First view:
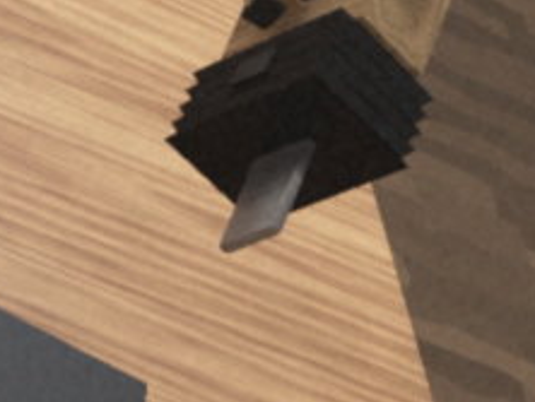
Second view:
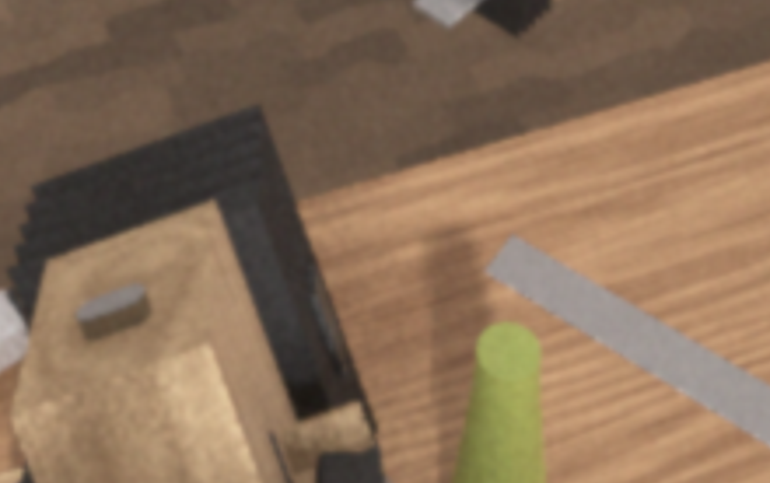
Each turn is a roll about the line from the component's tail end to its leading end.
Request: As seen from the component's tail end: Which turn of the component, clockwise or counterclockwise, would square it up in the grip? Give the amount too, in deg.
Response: Clockwise, 20°
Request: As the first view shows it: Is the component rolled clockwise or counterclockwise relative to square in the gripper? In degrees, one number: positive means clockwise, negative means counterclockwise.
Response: 20
